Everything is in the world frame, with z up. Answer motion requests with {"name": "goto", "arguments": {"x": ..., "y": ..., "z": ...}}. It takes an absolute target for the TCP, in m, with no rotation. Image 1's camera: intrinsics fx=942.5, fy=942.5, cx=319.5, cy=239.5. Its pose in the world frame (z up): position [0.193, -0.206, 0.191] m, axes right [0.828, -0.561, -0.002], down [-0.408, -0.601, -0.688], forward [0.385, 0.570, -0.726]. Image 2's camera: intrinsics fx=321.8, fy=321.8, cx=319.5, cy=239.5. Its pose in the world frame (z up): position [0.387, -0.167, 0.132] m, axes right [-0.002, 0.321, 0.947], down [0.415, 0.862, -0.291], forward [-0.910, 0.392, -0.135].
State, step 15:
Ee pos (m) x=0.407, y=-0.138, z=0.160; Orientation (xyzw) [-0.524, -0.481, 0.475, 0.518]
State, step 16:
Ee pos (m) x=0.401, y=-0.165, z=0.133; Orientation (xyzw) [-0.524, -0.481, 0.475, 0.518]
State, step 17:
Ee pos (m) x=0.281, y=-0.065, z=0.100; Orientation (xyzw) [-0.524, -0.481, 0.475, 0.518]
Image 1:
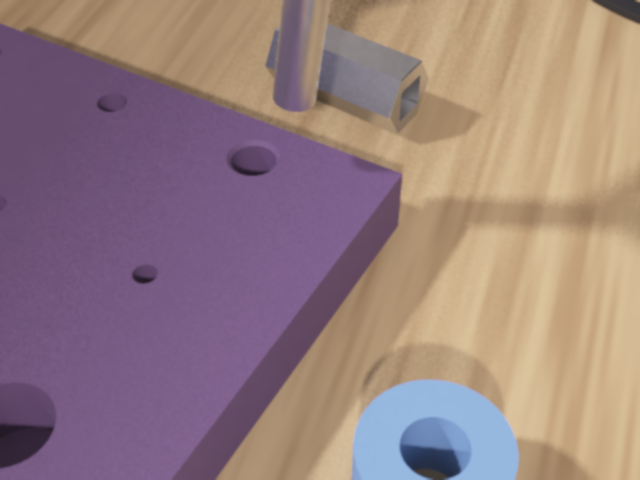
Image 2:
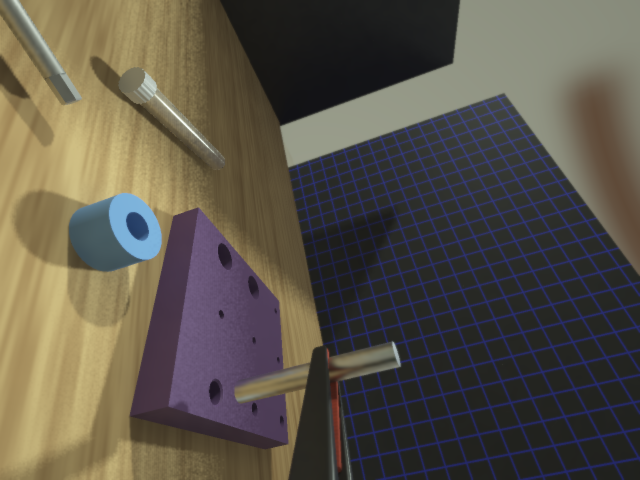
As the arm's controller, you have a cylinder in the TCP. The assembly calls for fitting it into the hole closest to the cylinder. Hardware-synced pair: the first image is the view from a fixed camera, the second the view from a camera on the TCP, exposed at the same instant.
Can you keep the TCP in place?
{"name": "goto", "arguments": {"x": 0.281, "y": -0.065, "z": 0.100}}
